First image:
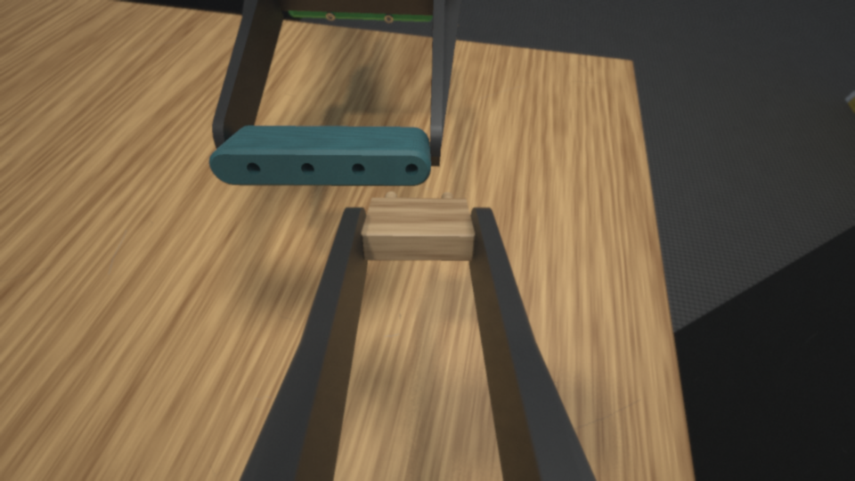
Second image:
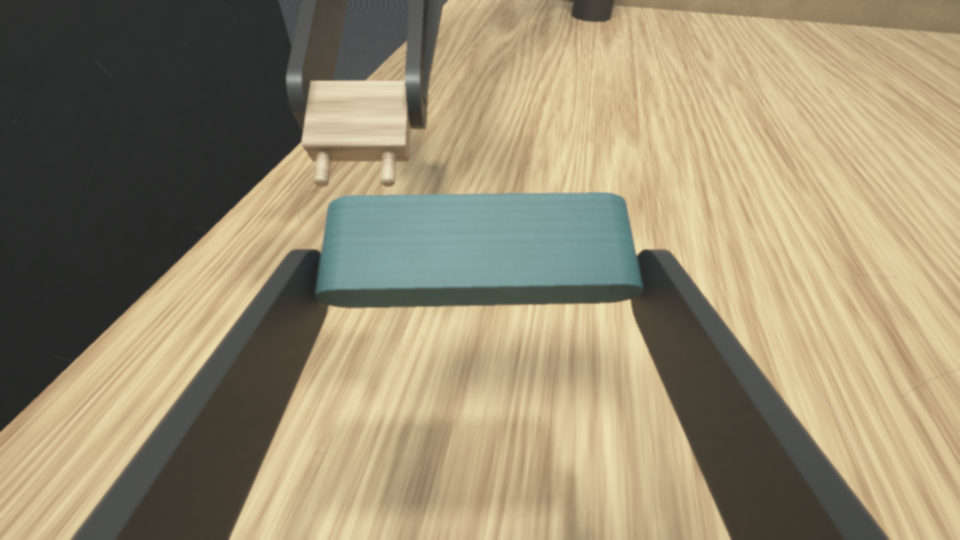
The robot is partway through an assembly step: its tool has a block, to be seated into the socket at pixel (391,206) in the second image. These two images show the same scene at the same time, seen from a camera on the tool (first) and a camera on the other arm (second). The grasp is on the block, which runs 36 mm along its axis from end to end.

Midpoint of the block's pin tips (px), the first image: (419, 196)
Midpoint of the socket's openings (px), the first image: (385, 169)
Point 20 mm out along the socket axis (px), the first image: (380, 194)
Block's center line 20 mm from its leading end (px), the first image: (418, 221)
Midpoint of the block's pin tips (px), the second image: (354, 184)
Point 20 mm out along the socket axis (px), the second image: (395, 150)
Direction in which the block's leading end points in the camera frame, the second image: [0.01, 0.95, -0.31]
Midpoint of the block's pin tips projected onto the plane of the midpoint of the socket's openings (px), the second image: (350, 216)
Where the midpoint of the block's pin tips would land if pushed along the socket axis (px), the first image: (419, 182)

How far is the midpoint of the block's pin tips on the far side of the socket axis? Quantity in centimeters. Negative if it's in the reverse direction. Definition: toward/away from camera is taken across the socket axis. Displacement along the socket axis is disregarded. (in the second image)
+0.9

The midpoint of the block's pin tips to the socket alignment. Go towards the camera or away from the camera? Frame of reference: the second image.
Towards

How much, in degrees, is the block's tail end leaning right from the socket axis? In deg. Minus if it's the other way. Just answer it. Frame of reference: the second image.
-1

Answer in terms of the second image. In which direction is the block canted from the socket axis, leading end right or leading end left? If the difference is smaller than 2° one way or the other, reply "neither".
neither

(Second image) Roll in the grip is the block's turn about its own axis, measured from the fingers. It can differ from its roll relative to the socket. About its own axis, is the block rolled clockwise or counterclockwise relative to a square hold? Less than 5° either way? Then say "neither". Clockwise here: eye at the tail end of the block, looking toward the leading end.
neither

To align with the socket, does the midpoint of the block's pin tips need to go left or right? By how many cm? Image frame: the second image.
1.1 cm right

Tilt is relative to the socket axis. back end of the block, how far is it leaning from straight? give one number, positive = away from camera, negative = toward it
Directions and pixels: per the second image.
-5°

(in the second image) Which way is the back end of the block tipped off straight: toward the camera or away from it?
The back end is tipped toward the camera.

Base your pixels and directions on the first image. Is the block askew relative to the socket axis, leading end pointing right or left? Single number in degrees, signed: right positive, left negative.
+1
